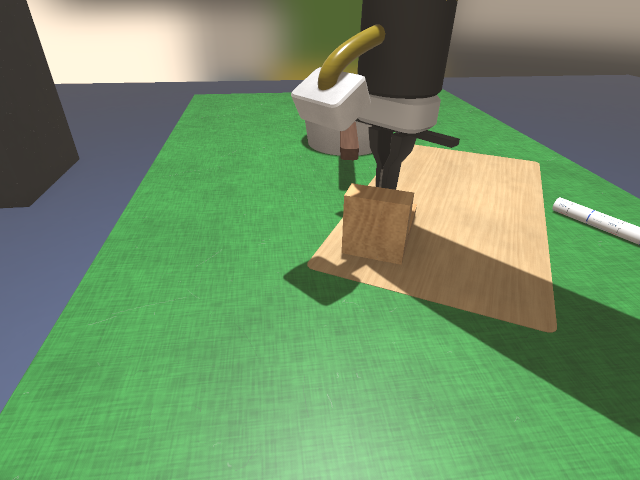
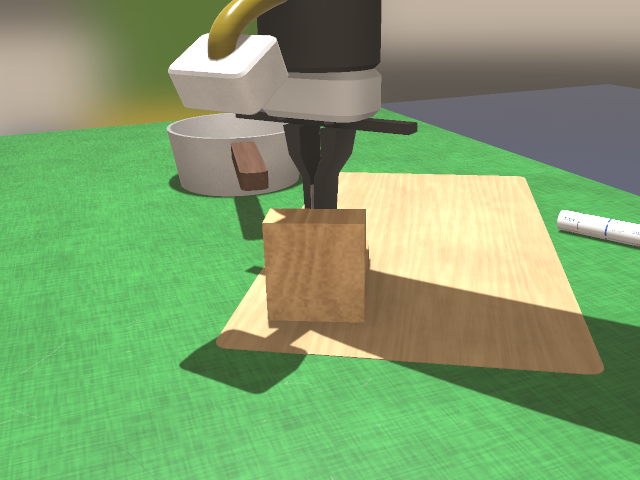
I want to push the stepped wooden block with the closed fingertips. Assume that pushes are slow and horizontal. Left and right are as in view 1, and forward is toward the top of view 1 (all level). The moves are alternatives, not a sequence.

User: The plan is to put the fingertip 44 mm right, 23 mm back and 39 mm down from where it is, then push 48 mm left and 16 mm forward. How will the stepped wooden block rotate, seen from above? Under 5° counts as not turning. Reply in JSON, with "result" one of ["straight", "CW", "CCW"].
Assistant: {"result": "CCW"}

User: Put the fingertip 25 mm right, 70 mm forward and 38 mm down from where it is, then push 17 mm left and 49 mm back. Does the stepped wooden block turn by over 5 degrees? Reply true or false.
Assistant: false

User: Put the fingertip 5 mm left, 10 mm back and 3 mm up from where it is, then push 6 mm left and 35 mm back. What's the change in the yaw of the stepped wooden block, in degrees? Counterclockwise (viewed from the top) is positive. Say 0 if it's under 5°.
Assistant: 0
